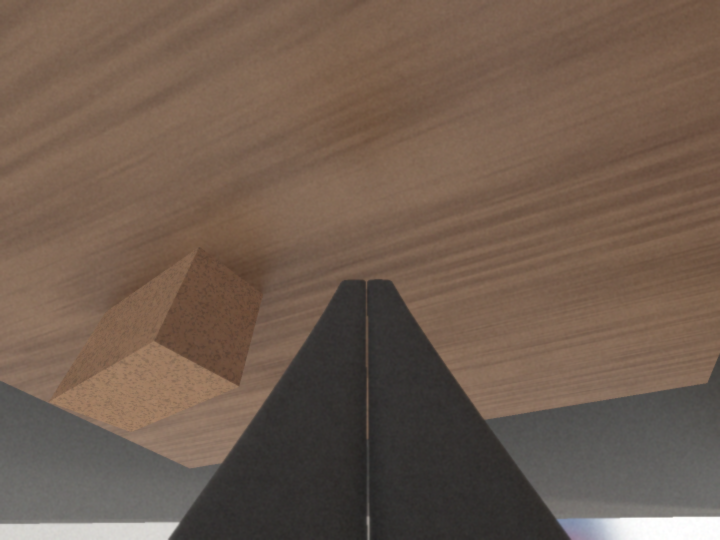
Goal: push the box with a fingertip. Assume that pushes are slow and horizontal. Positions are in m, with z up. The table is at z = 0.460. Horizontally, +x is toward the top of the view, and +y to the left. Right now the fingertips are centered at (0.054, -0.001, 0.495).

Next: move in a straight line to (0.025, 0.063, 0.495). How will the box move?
It slides, and turns counterclockwise by about 15° (seen from above).
